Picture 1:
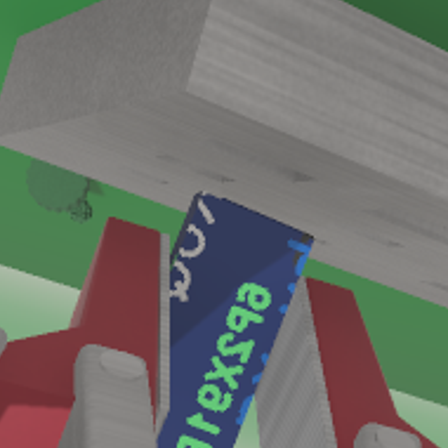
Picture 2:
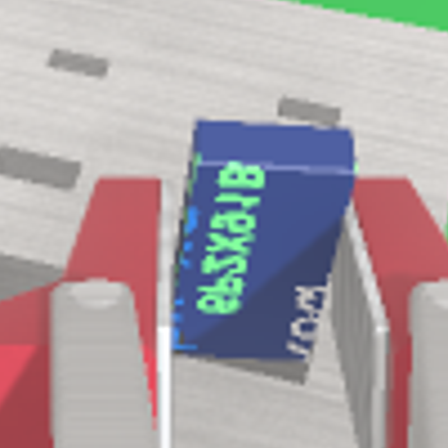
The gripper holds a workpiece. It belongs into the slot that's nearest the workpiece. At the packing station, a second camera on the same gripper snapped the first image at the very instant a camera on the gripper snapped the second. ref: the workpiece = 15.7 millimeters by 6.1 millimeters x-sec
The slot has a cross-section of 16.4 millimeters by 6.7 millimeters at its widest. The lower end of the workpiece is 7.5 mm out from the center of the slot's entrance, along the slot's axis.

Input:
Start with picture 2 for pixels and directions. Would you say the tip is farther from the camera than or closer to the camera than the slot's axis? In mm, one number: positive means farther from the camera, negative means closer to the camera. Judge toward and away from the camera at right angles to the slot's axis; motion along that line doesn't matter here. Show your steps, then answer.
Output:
Picture 2: tip at [235, 337], slot at [242, 344]
Picture 1: tip at [255, 214], slot at [255, 161]
Let g be the gap along the axis, d the offset away from picture 2's camera, and s the offset to the right in picture 2
s ≈ -0.8 mm
In picture 2 it looks 0.7 mm out along the axis: 0.52 g + 0.86 d = 0.7
In picture 1 it looks 6.6 mm out along the axis: 0.98 g + 0.2 d - 0.06 s = 6.6
Solving: g = 7.4 mm, d = -3.7 mm
Answer: -3.7
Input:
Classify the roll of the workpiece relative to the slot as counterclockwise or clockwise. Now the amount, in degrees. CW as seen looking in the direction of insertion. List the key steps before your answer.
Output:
Across its tip, its midline runs from [166, 333] to [305, 341]
Matched to the slot, that would run from [168, 318] to [303, 356]
So it's rolled about 15° counterclockwise
Answer: Counterclockwise, 15 deg
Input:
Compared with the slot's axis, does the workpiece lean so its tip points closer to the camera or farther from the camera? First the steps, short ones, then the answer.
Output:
Tip at [235, 337]
30 mm back along its center line: [272, 162]
If it were straight, that would be at [244, 177]
The difference has a component of 17.9 px farther from the camera
At about 8.05 px/mm, that's 17.9 / 8.05 = 2.2 mm
Its back end leans asin(2.2 / 30) = 4° that way, so its tip points closer to the camera
Answer: Closer
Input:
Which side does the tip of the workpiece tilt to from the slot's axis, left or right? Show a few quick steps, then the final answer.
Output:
Tip at [235, 337]
30 mm back along its center line: [272, 162]
If it were straight, that would be at [244, 177]
The difference has a component of 27.3 px right
At about 10.11 px/mm, that's 27.3 / 10.11 = 2.7 mm
Its back end leans asin(2.7 / 30) = 5° that way, so its tip points left
Answer: Left
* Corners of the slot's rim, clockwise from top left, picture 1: [191, 142], [214, 138], [318, 180], [293, 182]
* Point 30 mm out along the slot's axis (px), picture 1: [195, 379]
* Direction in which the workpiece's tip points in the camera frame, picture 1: [0.36, -0.93, 0.10]
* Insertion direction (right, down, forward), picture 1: [0.26, -0.96, 0.14]
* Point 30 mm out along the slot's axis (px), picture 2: [251, 193]
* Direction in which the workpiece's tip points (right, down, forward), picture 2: [-0.10, 0.69, 0.71]
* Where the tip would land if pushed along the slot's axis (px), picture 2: [234, 371]
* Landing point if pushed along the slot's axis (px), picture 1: [270, 159]
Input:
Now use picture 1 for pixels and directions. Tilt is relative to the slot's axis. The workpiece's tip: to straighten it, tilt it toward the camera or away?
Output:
Away, by 3°.
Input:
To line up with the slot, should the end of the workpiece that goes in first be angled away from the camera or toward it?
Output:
away
